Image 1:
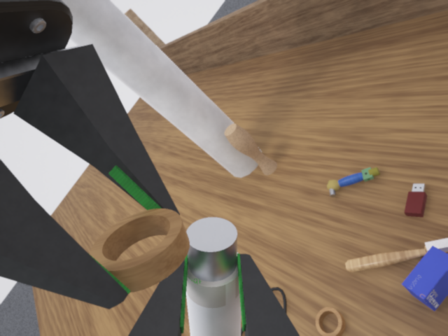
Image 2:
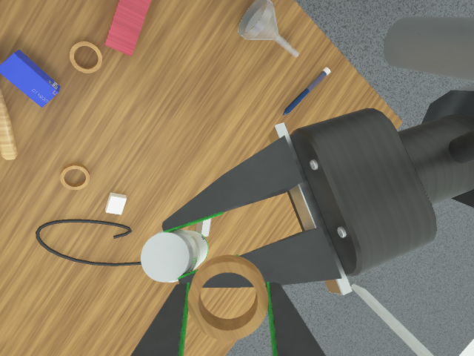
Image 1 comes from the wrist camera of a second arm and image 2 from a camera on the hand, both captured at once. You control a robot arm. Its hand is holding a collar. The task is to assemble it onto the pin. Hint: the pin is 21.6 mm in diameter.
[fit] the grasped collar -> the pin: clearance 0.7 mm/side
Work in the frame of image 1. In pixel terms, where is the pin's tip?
[211, 233]

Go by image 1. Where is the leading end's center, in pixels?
[146, 256]

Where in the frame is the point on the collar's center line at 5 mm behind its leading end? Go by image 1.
[141, 245]

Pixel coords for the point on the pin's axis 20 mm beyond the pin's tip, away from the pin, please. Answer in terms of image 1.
[209, 193]

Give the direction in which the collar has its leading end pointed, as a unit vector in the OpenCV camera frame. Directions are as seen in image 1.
[0.25, 0.88, 0.39]

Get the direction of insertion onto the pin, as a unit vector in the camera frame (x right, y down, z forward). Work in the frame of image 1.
[0.01, 0.88, 0.48]

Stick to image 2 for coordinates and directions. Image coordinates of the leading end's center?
[228, 291]

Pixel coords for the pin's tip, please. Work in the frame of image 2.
[165, 256]

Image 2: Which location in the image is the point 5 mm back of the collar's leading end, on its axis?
[228, 297]

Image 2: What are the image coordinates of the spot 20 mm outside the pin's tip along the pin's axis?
[155, 260]

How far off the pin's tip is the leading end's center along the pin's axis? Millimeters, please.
9.9 mm

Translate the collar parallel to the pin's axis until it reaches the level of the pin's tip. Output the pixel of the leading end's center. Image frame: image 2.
[228, 288]

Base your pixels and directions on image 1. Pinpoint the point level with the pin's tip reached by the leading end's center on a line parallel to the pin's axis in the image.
[149, 277]

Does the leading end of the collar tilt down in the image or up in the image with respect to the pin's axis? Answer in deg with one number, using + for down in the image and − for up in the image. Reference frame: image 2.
-14

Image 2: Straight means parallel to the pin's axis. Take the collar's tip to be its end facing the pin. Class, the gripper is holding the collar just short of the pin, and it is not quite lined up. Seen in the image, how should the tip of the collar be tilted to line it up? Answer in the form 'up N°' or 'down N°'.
down 14°

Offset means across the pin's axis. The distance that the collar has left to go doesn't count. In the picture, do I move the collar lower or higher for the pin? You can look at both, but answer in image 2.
Move it higher in the picture.

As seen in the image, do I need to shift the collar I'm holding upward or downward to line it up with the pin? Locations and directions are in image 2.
upward
